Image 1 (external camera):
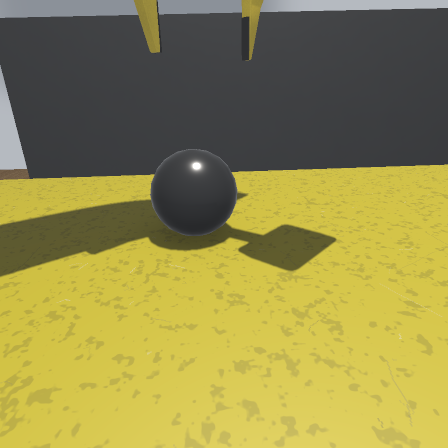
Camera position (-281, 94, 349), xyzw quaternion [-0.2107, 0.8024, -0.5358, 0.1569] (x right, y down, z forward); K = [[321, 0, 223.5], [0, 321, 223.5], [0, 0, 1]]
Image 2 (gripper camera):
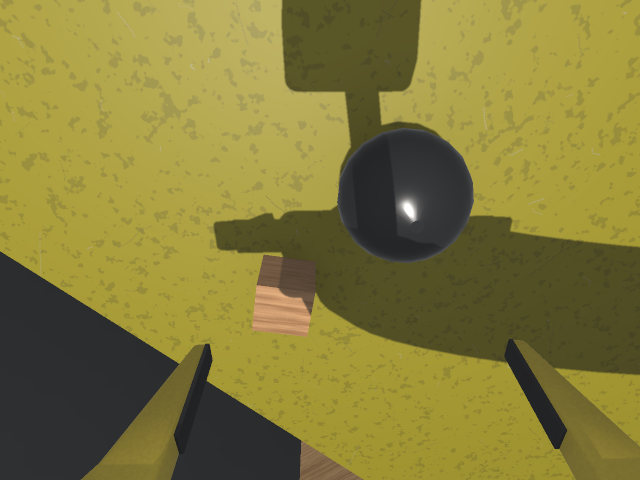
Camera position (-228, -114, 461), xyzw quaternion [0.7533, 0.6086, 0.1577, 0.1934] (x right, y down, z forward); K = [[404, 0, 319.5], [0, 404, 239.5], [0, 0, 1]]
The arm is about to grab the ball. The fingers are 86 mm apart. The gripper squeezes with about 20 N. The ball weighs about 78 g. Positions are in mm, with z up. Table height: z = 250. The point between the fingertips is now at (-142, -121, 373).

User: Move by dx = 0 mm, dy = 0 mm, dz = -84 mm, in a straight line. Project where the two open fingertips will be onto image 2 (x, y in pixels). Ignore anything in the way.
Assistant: (252, 223) and (434, 220)

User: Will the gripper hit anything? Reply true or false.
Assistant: true

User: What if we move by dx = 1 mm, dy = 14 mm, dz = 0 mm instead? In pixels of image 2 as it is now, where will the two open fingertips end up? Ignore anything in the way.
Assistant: (258, 346) and (555, 341)

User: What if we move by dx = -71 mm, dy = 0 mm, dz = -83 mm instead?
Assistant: (199, 65) and (421, 61)

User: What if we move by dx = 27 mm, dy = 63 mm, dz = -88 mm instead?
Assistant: (390, 243) and (562, 240)

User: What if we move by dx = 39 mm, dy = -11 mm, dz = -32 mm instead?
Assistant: (235, 366) and (445, 363)
